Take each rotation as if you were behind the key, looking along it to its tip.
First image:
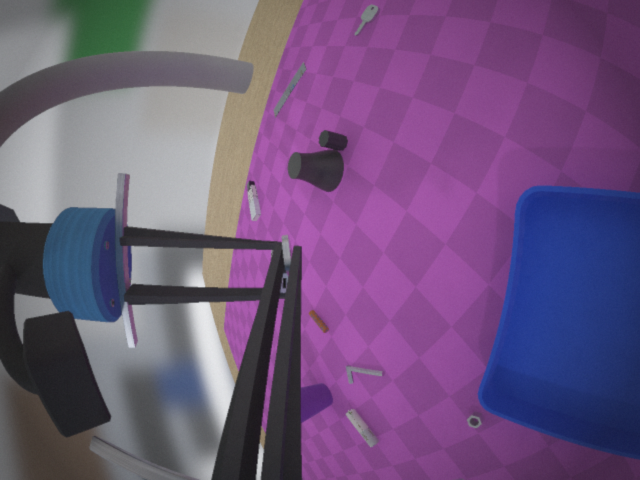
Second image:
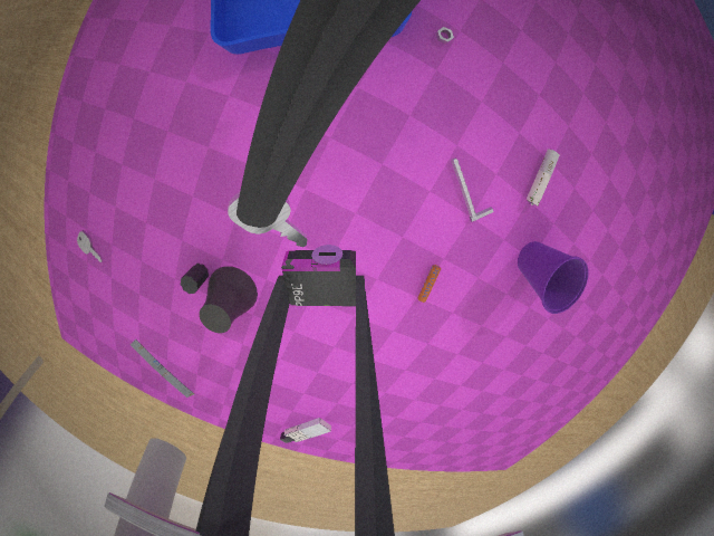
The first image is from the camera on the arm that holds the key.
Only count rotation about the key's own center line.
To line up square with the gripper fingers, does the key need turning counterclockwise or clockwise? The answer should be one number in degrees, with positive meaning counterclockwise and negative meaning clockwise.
-10.2
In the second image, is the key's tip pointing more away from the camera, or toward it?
away
